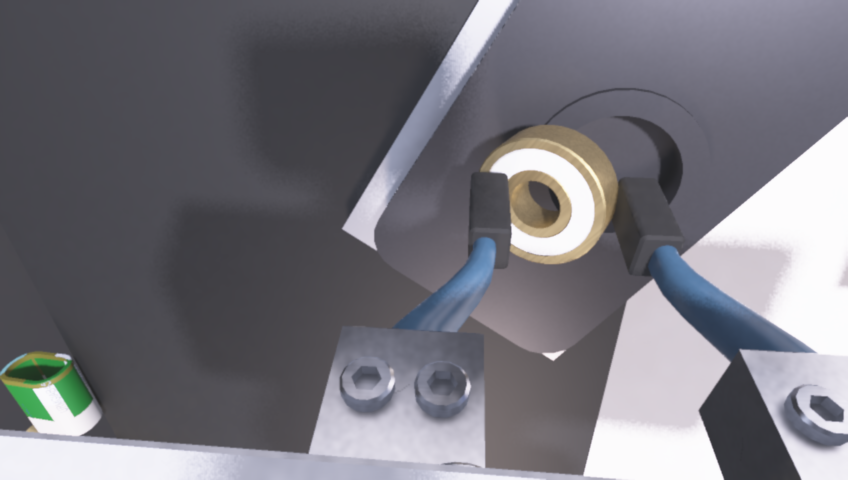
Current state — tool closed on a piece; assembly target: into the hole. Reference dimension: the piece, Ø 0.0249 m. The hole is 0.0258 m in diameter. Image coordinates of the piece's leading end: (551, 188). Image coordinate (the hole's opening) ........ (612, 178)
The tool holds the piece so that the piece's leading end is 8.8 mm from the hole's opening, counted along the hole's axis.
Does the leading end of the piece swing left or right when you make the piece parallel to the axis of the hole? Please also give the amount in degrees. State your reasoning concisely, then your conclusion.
Leading end at (551, 188)
10 mm back along its center line: (530, 209)
If it were straight, that would be at (551, 212)
The difference has a component of 20.8 px left
At about 5.81 px/mm, that's 20.8 / 5.81 = 3.6 mm
Its tail end leans asin(3.6 / 10) = 21° that way, so its leading end points right
Answer: 21° left

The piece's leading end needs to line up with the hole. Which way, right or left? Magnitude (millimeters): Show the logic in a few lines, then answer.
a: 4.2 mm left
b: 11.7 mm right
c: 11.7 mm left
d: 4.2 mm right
Leading end at (551, 188), hole at (612, 178)
Gap along the axis ≈ 8.8 mm
Pushed straight in, it lands at (550, 170)
Its miss has a component of 60.1 px left
Scale that way ≈ 5.15 px/mm
Offset = 60.1 / 5.15 = 11.7 mm
Answer: b

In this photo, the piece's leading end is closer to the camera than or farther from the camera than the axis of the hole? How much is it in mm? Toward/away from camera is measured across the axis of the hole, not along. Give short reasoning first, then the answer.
Leading end at (551, 188), hole at (612, 178)
Gap along the axis ≈ 8.8 mm
Pushed straight in, it lands at (550, 170)
Its miss has a component of 18.4 px closer to the camera
Scale that way ≈ 4.47 px/mm
Offset = 18.4 / 4.47 = 4.1 mm
Answer: 4.1 mm closer
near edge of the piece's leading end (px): (542, 125)
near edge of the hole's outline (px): (605, 117)
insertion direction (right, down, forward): [0.21, -0.51, 0.83]
